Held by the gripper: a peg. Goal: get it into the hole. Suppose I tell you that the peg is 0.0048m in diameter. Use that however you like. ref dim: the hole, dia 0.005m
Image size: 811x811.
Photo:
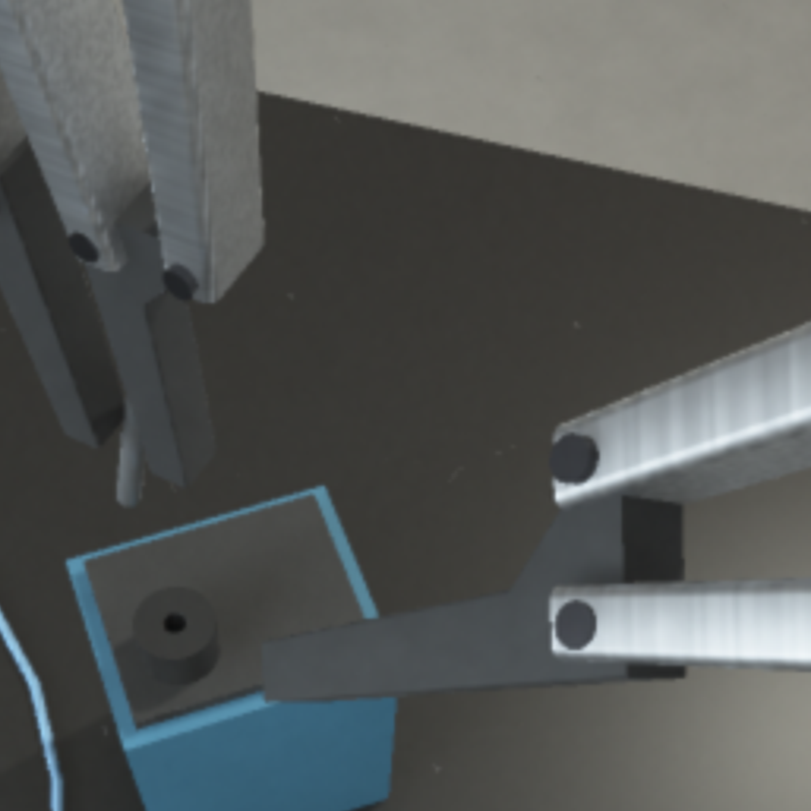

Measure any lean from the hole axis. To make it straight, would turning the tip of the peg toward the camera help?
Yes
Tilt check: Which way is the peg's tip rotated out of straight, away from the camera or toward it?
The tip is rotated 9.8° away from the camera.
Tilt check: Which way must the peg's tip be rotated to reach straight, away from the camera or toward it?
The tip must be rotated 9.8° toward the camera.
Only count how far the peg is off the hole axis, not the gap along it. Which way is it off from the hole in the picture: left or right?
Left
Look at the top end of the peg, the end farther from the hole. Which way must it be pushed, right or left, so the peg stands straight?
Left
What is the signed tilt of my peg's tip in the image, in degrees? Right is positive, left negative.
-9.9°
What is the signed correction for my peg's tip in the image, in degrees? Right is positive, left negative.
9.9°
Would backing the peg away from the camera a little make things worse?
Yes
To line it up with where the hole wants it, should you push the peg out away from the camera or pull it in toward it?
Pull in
